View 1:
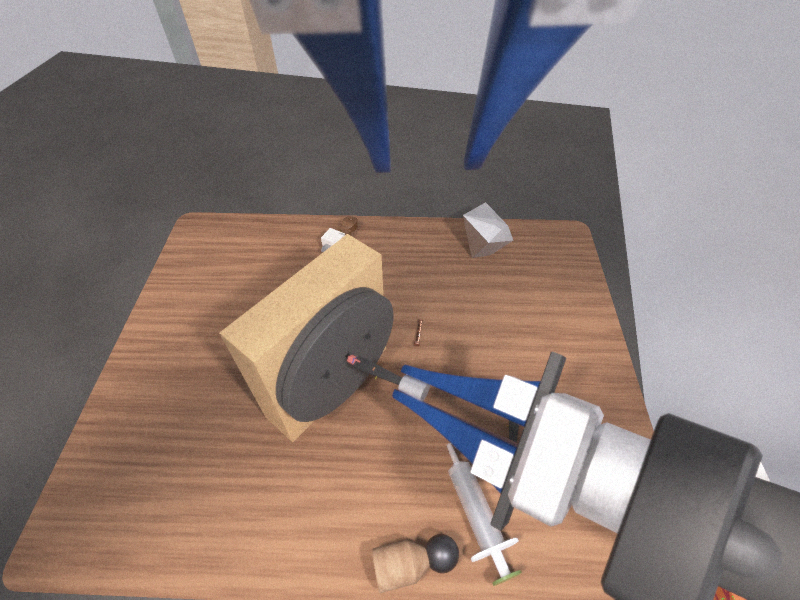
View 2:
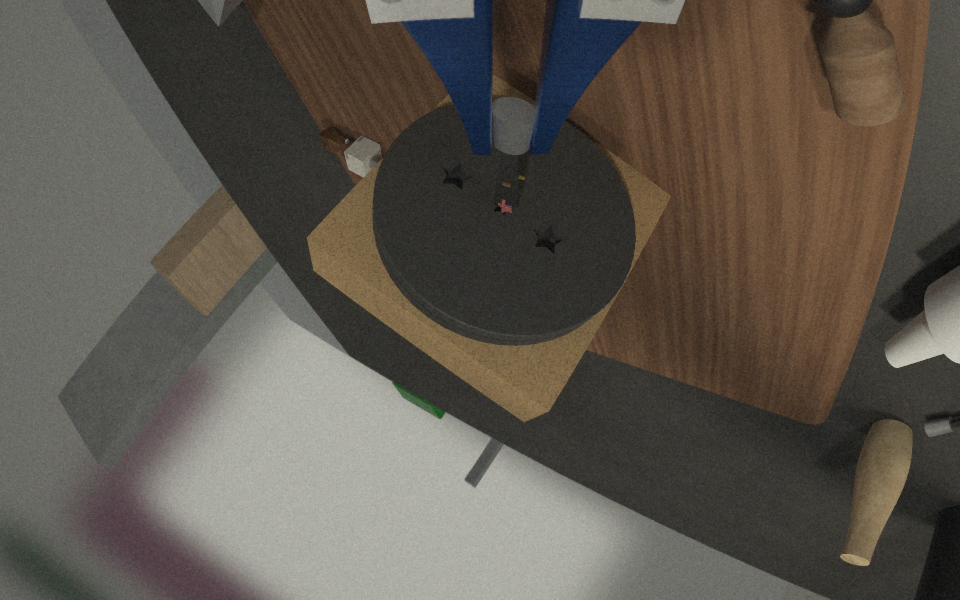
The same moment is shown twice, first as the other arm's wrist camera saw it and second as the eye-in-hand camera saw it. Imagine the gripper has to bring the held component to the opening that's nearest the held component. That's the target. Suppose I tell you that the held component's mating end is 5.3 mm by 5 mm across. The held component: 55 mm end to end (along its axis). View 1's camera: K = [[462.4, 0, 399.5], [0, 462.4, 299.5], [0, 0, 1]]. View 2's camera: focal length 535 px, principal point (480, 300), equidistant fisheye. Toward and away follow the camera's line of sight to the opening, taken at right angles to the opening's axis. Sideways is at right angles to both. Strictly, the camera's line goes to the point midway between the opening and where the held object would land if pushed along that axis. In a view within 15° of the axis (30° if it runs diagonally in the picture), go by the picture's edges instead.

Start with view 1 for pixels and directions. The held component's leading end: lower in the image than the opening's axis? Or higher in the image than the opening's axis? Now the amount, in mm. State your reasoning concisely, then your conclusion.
Tip at (349, 358), opening at (347, 355)
Gap along the axis ≈ 3.0 mm
Pushed straight in, it lands at (345, 355)
Its miss has a component of 1.9 px toward the bottom of the picture
Scale that way ≈ 1.63 px/mm
Offset = 1.9 / 1.63 = 1.2 mm
=> Lower, 1.2 mm

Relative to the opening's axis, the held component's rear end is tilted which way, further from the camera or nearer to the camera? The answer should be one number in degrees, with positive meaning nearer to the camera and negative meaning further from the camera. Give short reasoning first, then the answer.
If it were straight, the held component would be seen about 65° from end-on
It's seen about 58° from end-on
Its rear end leans 65 - 58 = 7° nearer to the camera, so its tip points further from the camera
=> +7

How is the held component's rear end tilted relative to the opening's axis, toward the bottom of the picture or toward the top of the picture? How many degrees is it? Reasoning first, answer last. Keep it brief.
Tip at (349, 358)
50 mm back along its center line: (418, 389)
If it were straight, that would be at (412, 406)
The difference has a component of 16.9 px toward the top of the picture
At about 1.77 px/mm, that's 16.9 / 1.77 = 9.5 mm
Its rear end leans asin(9.5 / 50) = 11° that way, so its tip points toward the bottom of the picture
=> Up, 11 degrees

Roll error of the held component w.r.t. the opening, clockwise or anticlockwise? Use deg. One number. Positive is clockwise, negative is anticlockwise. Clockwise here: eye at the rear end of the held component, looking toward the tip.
-17

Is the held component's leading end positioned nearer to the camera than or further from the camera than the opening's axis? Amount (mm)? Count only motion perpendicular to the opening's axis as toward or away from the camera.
Nearer, 1.6 mm
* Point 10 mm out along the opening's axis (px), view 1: (359, 363)
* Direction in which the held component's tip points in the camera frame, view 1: [-0.83, -0.29, 0.48]
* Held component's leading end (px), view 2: (506, 207)
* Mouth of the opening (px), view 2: (501, 206)
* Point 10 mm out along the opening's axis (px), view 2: (508, 191)
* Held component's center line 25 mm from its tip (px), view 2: (509, 170)
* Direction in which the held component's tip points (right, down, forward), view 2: [0.01, 0.27, 0.96]
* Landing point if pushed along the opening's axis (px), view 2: (503, 211)
